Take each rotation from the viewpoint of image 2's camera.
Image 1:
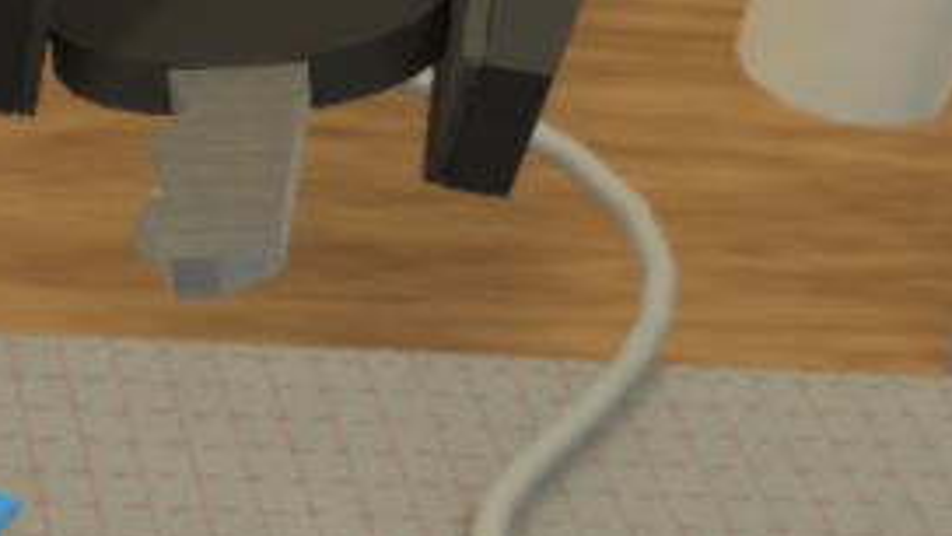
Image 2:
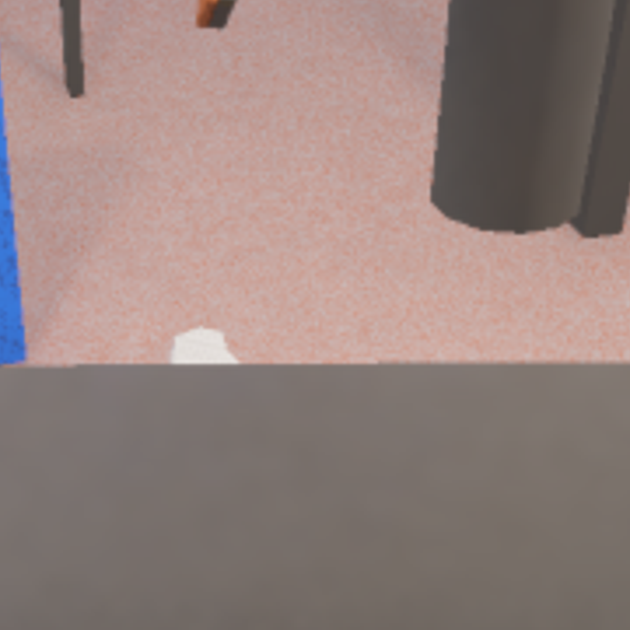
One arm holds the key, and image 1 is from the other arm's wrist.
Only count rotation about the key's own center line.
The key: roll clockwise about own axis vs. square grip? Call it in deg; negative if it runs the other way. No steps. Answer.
14.9

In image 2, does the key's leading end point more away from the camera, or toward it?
Away
